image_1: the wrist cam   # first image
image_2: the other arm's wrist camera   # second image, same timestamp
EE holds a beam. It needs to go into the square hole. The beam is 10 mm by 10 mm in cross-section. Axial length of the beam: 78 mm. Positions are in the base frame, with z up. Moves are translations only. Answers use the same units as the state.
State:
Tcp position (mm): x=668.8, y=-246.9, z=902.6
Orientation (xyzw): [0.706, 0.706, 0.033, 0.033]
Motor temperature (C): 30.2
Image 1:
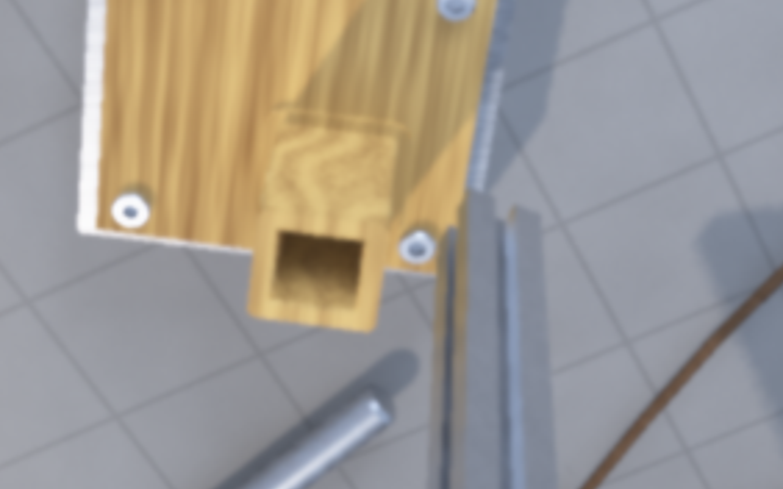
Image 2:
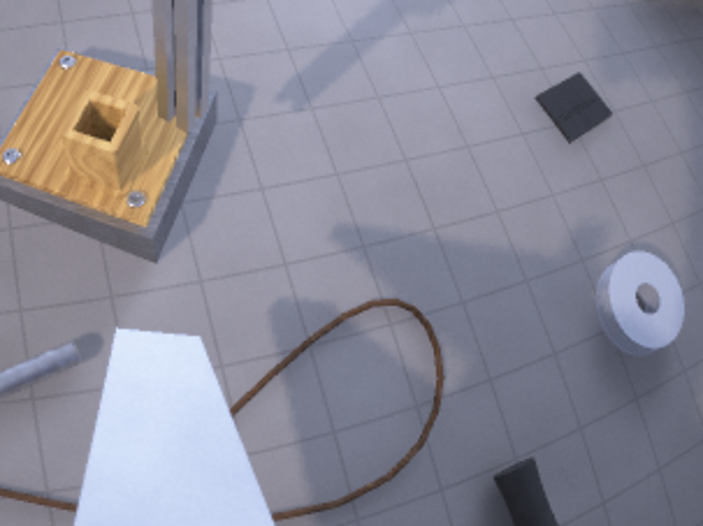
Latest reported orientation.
[0.706, 0.706, 0.033, 0.033]
